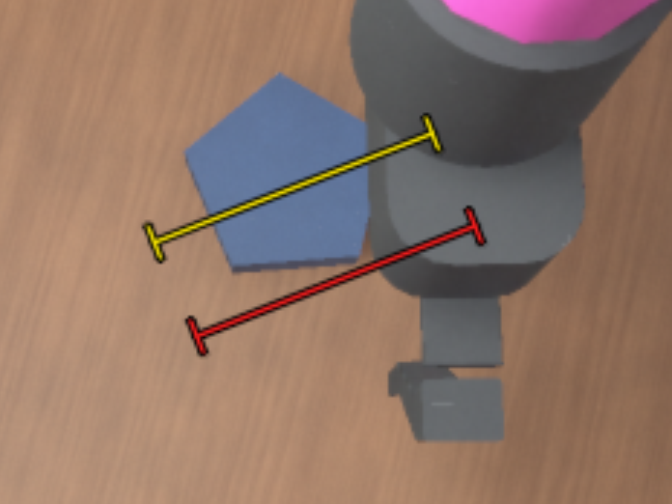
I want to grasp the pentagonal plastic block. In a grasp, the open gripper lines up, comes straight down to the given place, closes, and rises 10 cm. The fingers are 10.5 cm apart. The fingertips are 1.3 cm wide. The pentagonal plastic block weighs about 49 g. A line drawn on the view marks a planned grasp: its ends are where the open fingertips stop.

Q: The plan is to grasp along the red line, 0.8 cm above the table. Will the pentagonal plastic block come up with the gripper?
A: No
